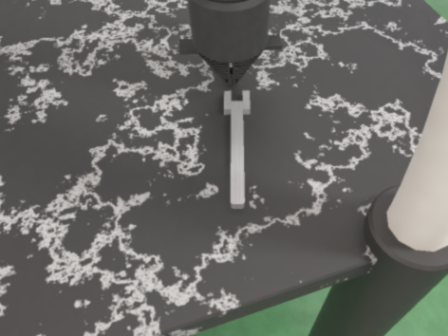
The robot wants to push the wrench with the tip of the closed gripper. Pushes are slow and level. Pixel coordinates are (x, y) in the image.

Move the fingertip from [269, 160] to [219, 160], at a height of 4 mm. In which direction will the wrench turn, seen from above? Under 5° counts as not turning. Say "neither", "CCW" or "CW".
CW
